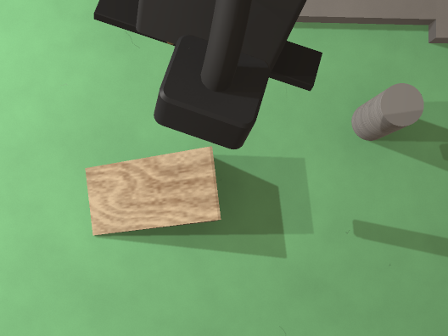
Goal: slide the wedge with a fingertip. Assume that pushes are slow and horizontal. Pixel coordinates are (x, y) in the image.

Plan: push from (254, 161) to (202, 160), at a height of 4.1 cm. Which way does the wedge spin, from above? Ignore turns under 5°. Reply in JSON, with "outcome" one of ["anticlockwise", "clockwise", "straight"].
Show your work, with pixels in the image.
In the image, it goes mostly left.
The center of mass is at (168, 191).
The push's line passes above the center of mass.
Pushing left, above the center of mass, turns it counterclockwise.
Answer: {"outcome": "anticlockwise"}
